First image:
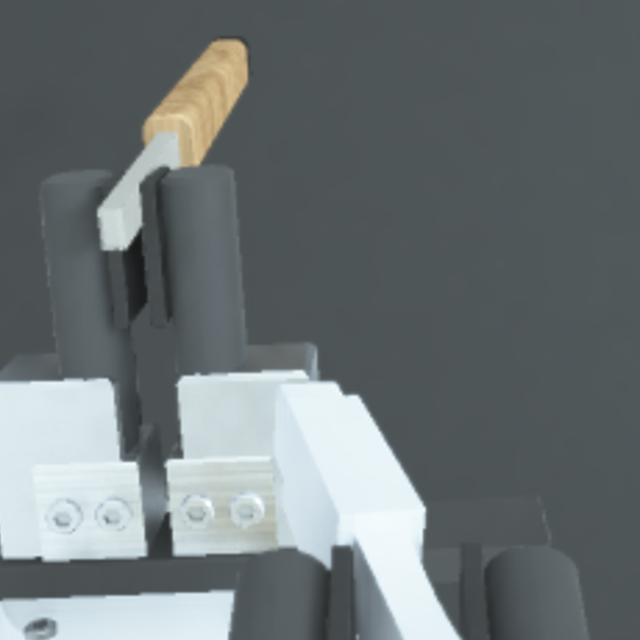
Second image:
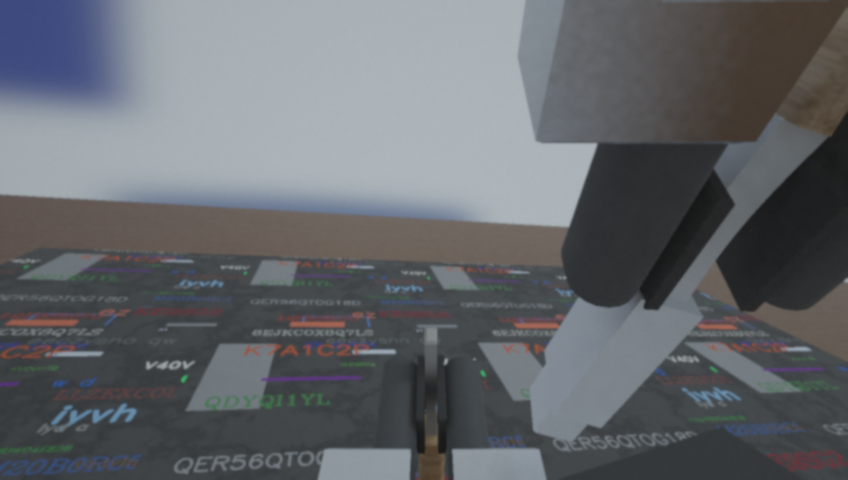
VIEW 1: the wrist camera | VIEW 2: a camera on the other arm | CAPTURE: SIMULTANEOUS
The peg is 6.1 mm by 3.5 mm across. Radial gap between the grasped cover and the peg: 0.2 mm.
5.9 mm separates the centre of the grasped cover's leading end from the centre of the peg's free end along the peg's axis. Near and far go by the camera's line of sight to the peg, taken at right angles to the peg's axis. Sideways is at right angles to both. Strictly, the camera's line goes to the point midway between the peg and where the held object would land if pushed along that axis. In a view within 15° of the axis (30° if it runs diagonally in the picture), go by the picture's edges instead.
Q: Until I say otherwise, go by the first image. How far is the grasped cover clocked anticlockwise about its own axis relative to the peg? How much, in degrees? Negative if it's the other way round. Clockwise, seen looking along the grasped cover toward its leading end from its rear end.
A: -7

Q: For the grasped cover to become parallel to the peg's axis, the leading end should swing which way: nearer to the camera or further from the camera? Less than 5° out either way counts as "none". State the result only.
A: Nearer

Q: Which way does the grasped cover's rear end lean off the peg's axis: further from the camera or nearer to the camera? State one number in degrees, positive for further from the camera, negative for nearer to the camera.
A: -7

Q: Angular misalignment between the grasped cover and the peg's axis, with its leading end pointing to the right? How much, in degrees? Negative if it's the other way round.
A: -14

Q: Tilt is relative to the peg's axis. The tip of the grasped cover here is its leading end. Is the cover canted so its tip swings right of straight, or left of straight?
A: Left

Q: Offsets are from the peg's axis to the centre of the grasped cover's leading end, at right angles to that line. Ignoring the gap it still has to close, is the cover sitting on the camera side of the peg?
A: No

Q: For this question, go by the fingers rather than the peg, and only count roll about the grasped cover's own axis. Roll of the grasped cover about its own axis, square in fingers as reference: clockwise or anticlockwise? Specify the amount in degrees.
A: 5° clockwise
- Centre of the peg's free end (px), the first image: (110, 231)
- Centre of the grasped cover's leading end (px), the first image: (305, 418)
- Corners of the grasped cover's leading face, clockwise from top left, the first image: (276, 383), (336, 381), (332, 452), (273, 455)
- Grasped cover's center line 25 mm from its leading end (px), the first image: (343, 501)
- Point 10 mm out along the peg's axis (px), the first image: (94, 254)
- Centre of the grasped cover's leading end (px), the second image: (549, 413)
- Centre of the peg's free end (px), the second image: (430, 334)
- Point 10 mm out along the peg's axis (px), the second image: (430, 309)
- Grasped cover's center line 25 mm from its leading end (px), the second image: (604, 341)
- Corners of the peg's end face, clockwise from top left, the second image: (424, 326), (436, 326), (436, 342), (424, 342)
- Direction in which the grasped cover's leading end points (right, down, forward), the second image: [-0.25, 0.78, 0.58]
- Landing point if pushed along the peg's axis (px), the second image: (545, 428)
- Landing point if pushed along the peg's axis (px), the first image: (307, 400)
